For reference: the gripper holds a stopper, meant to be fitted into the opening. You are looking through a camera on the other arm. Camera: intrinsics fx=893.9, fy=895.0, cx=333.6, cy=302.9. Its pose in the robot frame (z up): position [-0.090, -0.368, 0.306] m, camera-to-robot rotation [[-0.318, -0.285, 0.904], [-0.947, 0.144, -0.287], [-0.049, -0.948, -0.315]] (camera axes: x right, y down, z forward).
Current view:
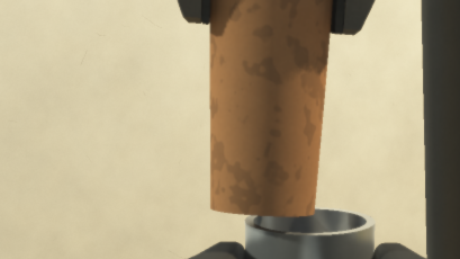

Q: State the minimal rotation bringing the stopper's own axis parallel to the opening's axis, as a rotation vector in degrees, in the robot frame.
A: [-4, -5, 0]

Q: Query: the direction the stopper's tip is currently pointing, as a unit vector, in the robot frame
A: [-0.09, 0.14, -0.99]

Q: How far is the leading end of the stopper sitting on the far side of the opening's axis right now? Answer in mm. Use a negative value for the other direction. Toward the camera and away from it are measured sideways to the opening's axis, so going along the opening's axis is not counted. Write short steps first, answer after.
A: Tip at (262, 210), opening at (310, 220)
Gap along the axis ≈ 2.6 mm
Pushed straight in, it lands at (262, 224)
Its miss has a component of 4.1 px to the near side
Scale that way ≈ 1.11 px/mm
Offset = 4.1 / 1.11 = 3.7 mm
Answer: -3.7

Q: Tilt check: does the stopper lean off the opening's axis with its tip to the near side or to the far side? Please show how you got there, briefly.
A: If it were straight, the stopper would be seen about 78° from end-on
It's seen about 85° from end-on
Its rear end leans 85 - 78 = 7° to the far side, so its tip points to the near side
Answer: near side

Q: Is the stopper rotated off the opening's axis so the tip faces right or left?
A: left

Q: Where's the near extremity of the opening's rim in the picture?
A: (311, 233)

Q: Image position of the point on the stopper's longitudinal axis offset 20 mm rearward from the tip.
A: (267, 103)
